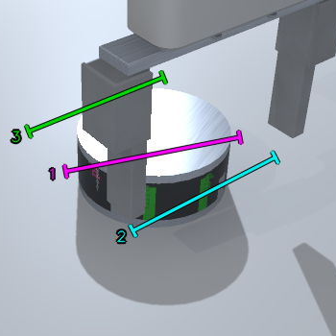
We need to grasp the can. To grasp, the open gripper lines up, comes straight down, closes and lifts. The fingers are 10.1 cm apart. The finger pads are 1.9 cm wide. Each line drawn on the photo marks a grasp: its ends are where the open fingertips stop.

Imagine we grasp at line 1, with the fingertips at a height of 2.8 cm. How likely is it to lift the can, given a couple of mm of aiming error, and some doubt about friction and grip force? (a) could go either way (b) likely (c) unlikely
b
